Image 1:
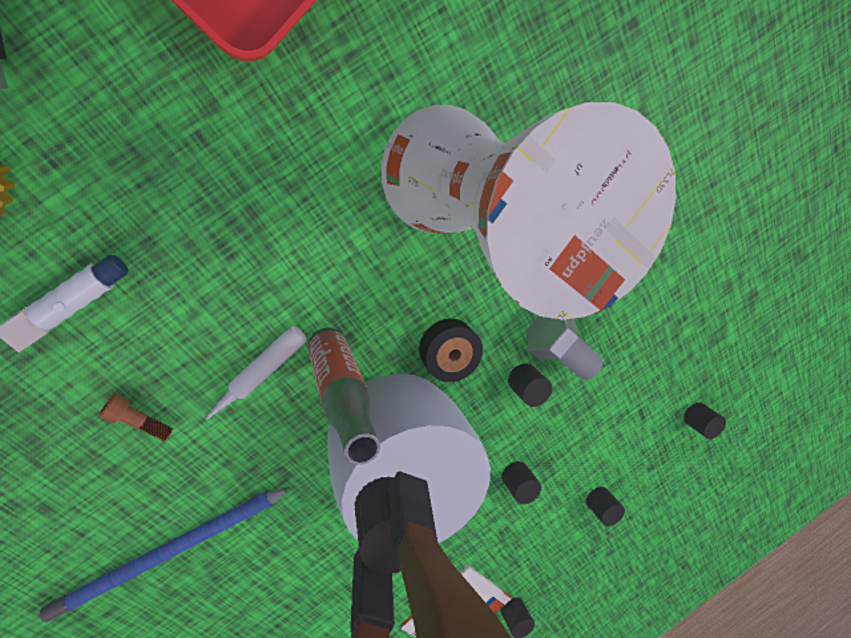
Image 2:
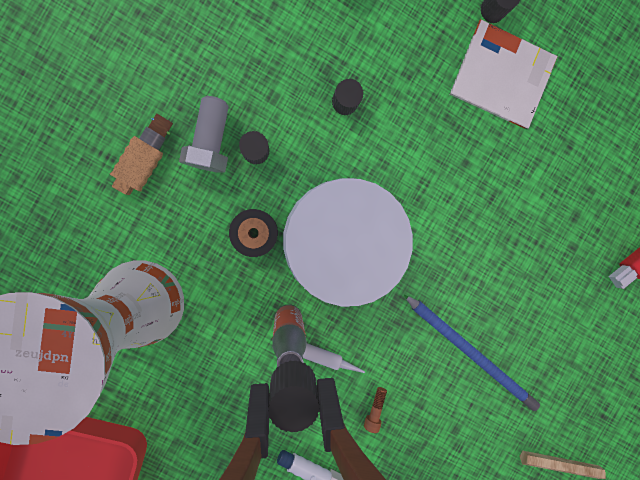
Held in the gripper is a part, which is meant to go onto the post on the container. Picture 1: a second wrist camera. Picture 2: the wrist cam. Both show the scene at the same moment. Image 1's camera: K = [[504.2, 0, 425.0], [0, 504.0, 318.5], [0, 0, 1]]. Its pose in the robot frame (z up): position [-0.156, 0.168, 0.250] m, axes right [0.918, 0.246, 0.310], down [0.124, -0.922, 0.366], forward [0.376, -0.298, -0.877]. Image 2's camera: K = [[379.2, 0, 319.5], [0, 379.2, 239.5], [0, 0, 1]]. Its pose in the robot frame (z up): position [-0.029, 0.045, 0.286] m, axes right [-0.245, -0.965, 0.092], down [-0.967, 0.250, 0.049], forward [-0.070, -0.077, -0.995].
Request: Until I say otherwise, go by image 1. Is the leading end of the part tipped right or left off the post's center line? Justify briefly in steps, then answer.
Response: Leading end at (384, 502)
10 mm back along its center line: (388, 523)
If it were straight, that would be at (392, 524)
The difference has a component of 3.0 px left
At about 3.27 px/mm, that's 3.0 / 3.27 = 0.9 mm
Its back end leans asin(0.9 / 10) = 5° that way, so its leading end points right
Final answer: Right
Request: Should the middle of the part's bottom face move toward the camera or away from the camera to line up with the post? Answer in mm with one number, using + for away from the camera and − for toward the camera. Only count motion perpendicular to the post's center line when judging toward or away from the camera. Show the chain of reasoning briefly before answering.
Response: Image 1: leading end at (384, 502), post at (362, 449)
Image 2: leading end at (293, 381), post at (290, 364)
Let g be the gap along the axis, d the offset away from image 1's camera, and s the offset to the right in image 1
s ≈ 1.3 mm
In image 1 it looks 18.5 mm out along the axis: 0.61 g + 0.79 d = 18.5
In image 2 it looks 7.2 mm out along the axis: 0.36 g - 0.6 d - 0.72 s = 7.2
Solving: g = 26.9 mm, d = 2.6 mm
Final answer: -2.6
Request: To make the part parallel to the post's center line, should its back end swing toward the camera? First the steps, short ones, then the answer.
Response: If it were straight, the part would be seen about 44° from end-on
It's seen about 39° from end-on
Its back end leans 44 - 39 = 5° toward the camera, so its leading end points away from the camera
Final answer: No
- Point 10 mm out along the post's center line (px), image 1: (368, 466)
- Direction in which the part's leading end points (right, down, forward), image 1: [-0.20, -0.31, 0.93]
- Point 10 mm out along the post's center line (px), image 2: (290, 372)
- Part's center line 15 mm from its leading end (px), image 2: (293, 401)
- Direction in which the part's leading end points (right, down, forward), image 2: [-0.08, -0.18, 0.98]
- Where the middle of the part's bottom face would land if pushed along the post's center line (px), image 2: (292, 359)
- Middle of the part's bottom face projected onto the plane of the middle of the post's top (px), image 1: (367, 453)
